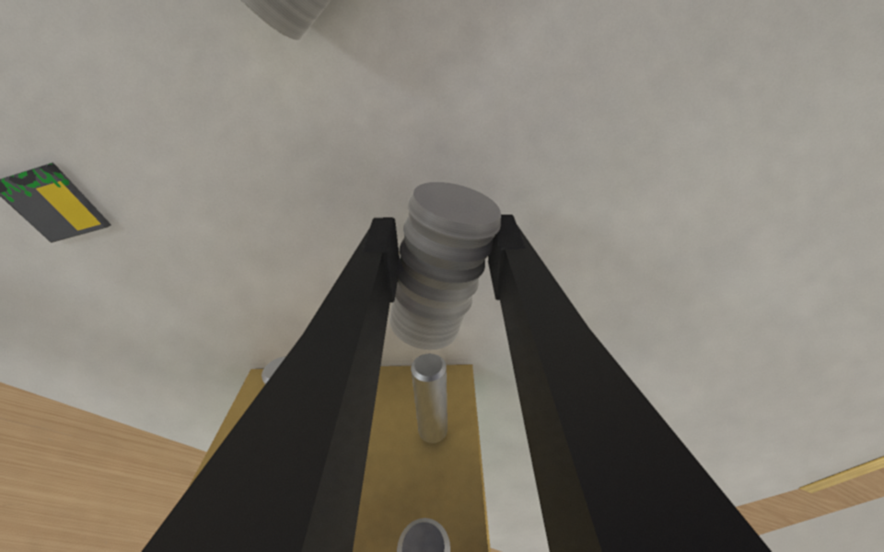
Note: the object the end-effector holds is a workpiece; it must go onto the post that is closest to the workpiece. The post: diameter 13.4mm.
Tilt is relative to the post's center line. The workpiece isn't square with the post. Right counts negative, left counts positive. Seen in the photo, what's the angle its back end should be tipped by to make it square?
14°
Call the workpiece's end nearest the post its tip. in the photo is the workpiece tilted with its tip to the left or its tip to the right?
left
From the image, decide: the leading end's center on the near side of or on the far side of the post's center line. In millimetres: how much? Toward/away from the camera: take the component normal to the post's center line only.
4.5 mm to the far side
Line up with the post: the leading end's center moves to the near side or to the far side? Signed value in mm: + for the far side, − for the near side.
-4.5
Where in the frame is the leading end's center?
(424, 323)
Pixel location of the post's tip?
(428, 364)
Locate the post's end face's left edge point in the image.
(414, 365)
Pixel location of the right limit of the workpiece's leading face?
(458, 326)
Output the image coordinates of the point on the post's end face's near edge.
(429, 376)
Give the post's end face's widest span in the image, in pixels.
28
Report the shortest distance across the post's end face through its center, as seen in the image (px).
22
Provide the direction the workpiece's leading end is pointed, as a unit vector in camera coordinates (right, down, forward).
[-0.22, 0.78, 0.58]
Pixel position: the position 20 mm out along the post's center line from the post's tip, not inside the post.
(425, 327)
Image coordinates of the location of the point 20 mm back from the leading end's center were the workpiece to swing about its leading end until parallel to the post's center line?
(421, 278)
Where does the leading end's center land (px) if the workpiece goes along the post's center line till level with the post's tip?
(426, 355)
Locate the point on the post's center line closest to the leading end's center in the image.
(426, 332)
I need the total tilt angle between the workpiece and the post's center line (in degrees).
14
